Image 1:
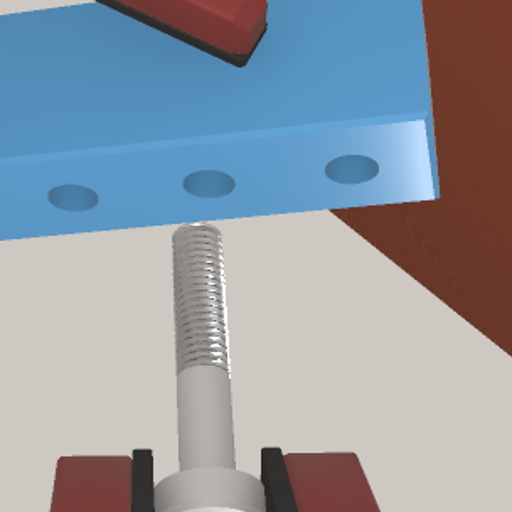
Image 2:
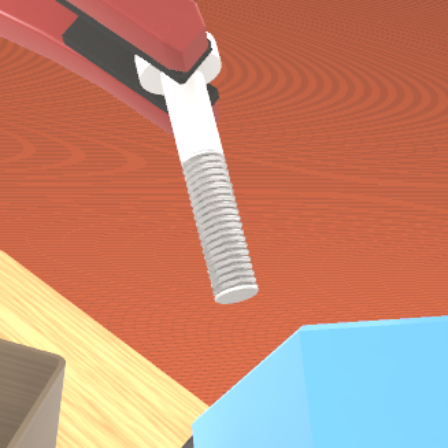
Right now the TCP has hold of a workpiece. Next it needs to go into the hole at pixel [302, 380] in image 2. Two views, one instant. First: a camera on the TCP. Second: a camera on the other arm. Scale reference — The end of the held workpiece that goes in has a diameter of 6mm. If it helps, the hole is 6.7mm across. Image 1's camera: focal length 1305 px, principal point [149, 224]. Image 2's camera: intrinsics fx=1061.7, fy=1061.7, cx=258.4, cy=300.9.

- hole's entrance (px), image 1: [208, 184]
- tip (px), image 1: [196, 236]
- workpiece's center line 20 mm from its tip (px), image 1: [203, 384]
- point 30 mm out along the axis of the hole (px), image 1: [204, 406]
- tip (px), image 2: [237, 296]
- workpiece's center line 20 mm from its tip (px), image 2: [201, 156]
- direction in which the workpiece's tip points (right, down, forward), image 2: [0.24, 0.93, -0.28]
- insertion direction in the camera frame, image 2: [0.12, 0.97, -0.23]
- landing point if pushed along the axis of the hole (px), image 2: [247, 385]
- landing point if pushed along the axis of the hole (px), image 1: [198, 153]
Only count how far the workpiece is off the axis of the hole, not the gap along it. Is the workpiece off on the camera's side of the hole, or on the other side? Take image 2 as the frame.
the camera's side
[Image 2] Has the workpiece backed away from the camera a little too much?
No
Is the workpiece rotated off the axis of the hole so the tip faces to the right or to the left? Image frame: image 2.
right
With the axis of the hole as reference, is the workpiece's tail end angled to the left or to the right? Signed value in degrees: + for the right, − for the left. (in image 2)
-7
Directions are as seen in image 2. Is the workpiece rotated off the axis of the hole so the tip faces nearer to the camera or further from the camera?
nearer
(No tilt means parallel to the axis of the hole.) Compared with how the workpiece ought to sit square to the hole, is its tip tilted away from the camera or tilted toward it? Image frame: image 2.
Toward it
